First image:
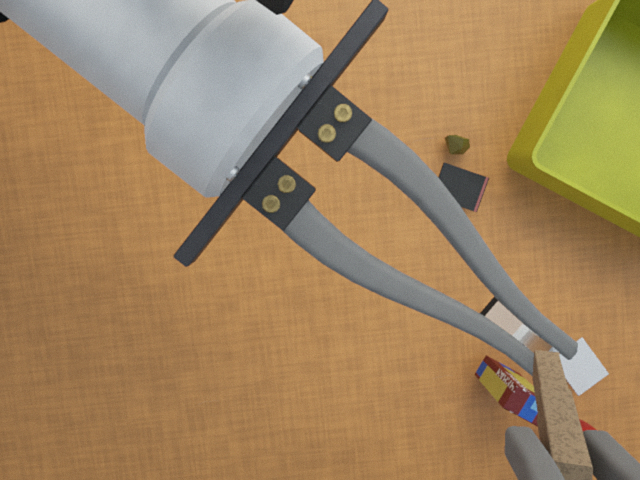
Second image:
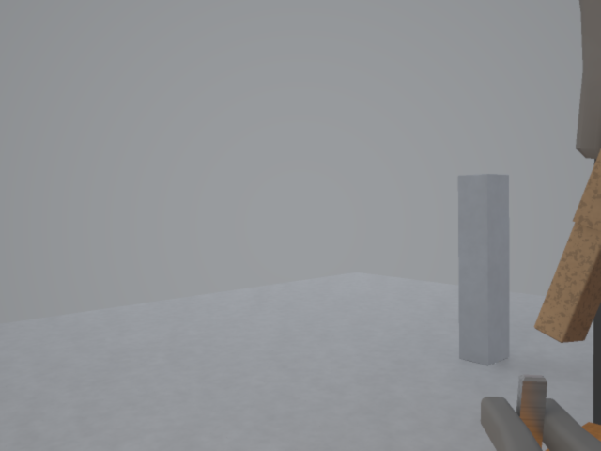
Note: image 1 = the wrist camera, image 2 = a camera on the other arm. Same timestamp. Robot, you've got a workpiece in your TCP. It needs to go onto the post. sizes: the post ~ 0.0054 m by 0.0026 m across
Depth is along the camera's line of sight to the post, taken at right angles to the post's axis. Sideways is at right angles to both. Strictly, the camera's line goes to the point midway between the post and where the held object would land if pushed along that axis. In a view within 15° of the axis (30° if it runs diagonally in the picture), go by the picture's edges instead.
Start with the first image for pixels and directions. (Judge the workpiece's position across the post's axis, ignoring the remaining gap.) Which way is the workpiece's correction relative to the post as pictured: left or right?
Right

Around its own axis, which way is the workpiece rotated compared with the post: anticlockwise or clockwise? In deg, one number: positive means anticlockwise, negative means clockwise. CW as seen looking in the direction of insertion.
+38

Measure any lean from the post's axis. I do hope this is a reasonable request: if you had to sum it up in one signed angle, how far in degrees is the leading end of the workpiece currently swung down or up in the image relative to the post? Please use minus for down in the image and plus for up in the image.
+12°

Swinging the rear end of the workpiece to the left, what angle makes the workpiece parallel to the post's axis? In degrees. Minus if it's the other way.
-10

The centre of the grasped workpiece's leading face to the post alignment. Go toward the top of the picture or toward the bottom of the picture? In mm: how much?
up, 0.2 mm
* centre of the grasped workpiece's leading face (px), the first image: [545, 365]
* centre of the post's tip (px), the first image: [550, 356]
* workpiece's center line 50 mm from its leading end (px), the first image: [566, 467]
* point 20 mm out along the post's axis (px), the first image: [571, 372]
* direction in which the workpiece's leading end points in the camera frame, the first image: [0.28, -0.23, 0.93]
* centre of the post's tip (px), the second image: [533, 376]
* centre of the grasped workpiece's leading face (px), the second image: [558, 334]
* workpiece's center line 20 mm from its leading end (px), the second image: [594, 248]
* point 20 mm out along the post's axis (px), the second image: [540, 292]
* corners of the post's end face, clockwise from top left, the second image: [523, 374], [541, 375], [543, 377], [525, 377]
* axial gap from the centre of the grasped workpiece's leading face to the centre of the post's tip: 11.7 mm
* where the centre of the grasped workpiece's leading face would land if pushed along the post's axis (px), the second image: [554, 384]
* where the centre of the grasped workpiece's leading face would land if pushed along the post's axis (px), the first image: [534, 356]

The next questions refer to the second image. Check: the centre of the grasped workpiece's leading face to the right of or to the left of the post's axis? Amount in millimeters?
right, 4.3 mm

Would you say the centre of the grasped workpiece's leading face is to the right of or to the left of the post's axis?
right
